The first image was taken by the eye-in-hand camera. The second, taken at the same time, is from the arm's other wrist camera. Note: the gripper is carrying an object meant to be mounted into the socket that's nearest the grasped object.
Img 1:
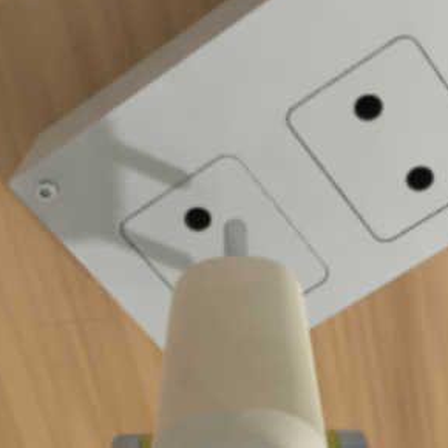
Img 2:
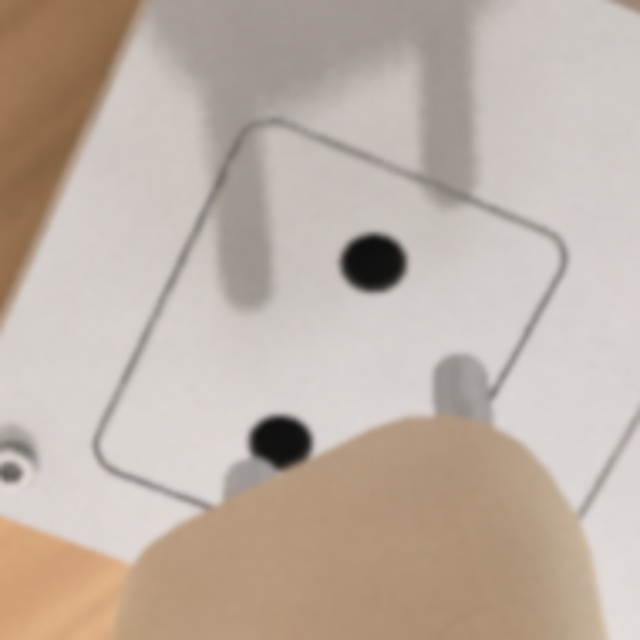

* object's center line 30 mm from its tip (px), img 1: [238, 397]
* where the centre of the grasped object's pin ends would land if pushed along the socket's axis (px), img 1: [235, 245]
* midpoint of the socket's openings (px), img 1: [225, 251]

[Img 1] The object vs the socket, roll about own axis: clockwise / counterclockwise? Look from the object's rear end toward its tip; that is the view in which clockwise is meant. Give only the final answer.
clockwise

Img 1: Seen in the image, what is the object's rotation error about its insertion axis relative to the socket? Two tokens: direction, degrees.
clockwise 35

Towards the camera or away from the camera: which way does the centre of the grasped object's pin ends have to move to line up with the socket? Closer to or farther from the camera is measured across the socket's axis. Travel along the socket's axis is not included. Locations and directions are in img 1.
away
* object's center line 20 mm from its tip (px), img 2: [353, 612]
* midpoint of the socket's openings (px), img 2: [326, 354]
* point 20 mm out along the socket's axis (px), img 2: [320, 516]
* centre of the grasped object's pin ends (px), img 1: [236, 270]

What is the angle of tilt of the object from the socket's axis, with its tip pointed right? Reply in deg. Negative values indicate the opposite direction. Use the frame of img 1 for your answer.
0
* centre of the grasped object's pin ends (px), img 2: [354, 426]

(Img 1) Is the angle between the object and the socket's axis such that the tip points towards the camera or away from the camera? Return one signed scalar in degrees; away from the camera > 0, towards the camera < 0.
0
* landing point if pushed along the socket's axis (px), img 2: [355, 365]

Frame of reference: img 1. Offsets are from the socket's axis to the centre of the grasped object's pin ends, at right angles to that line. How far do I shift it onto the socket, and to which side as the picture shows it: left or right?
2.1 mm to the left

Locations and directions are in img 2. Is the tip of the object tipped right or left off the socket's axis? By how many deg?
0°
